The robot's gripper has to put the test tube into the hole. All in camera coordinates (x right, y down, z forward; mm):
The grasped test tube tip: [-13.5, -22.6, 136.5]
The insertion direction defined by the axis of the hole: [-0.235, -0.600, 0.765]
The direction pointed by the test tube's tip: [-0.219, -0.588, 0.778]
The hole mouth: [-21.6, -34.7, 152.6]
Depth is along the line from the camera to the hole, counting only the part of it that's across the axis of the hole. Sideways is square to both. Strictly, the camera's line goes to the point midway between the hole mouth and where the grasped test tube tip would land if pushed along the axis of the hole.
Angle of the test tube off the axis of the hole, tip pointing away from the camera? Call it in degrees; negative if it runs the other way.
1
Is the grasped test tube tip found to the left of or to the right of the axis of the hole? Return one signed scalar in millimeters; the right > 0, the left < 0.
3.2
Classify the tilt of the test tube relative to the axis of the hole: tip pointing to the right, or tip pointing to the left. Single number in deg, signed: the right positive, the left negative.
1
